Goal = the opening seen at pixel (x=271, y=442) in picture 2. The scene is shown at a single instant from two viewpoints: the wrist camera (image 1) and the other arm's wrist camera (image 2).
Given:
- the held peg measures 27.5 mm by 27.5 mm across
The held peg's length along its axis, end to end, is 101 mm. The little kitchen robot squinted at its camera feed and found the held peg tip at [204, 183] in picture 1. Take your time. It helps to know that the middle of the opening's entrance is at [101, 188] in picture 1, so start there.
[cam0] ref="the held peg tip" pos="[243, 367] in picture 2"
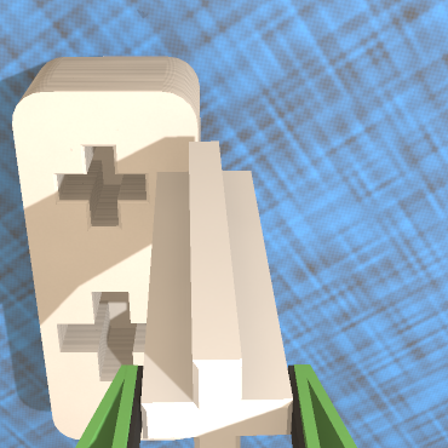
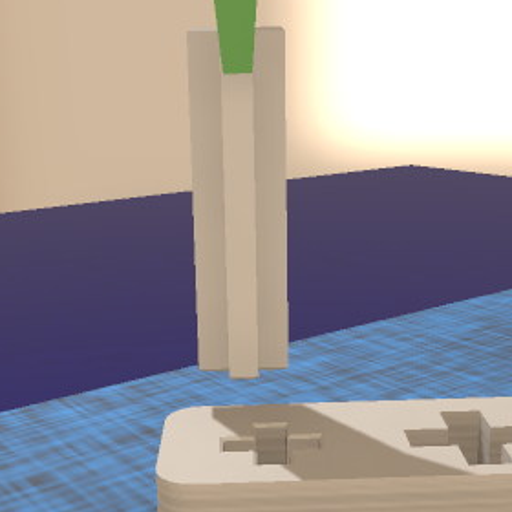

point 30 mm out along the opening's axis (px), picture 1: [87, 235]
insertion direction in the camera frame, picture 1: [0.00, -0.48, 0.88]
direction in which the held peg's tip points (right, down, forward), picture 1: [-0.04, -0.49, 0.87]
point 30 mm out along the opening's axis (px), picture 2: [269, 342]
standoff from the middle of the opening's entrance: 12 mm
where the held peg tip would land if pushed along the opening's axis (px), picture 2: [244, 402]
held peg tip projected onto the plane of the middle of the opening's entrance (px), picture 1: [204, 166]

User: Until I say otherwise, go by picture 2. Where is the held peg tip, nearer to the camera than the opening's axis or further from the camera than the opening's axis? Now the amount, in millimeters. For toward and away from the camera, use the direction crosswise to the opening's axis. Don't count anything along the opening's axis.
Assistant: 32 mm further

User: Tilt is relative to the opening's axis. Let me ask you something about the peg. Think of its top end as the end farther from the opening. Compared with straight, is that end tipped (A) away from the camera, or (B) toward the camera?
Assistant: A

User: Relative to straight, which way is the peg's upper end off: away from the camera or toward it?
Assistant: Its upper end is off away from the camera.

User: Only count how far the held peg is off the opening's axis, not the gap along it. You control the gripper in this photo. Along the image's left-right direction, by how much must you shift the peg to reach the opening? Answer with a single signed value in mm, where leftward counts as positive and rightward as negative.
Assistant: -8 mm

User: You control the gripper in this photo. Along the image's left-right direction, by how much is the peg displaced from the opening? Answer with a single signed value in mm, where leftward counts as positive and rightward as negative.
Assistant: +8 mm
